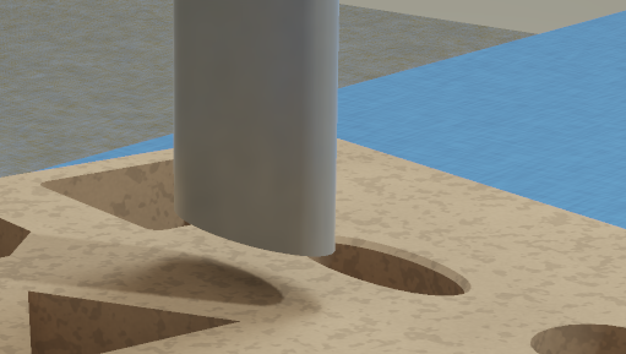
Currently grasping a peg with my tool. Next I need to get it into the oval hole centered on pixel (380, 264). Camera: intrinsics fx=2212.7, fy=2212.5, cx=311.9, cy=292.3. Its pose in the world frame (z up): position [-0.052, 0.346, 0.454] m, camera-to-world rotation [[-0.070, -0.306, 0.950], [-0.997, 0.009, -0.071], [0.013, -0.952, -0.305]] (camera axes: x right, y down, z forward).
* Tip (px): [252, 228]
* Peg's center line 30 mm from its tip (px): [253, 31]
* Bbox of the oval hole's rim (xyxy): [302, 236, 463, 293]
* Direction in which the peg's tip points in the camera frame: [-0.01, 0.95, 0.31]
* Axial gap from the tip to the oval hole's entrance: 8.4 mm
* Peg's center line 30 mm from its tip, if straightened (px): [253, 31]
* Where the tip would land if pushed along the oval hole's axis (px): [251, 280]

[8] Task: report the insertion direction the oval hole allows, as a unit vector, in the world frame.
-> [0.00, 0.00, -1.00]

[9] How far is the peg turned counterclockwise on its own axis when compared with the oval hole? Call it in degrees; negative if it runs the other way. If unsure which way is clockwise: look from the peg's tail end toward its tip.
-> +2

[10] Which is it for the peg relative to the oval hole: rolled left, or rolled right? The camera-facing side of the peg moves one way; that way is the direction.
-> Right

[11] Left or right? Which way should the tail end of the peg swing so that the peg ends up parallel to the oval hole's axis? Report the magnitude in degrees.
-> 0°

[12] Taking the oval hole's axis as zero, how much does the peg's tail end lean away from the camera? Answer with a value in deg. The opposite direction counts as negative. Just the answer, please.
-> 0

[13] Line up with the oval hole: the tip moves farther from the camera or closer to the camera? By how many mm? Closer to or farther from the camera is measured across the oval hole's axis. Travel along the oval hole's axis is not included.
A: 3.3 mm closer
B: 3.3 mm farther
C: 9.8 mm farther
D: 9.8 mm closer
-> C

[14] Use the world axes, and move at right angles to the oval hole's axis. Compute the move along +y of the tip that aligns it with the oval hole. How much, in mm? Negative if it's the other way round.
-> -20.5
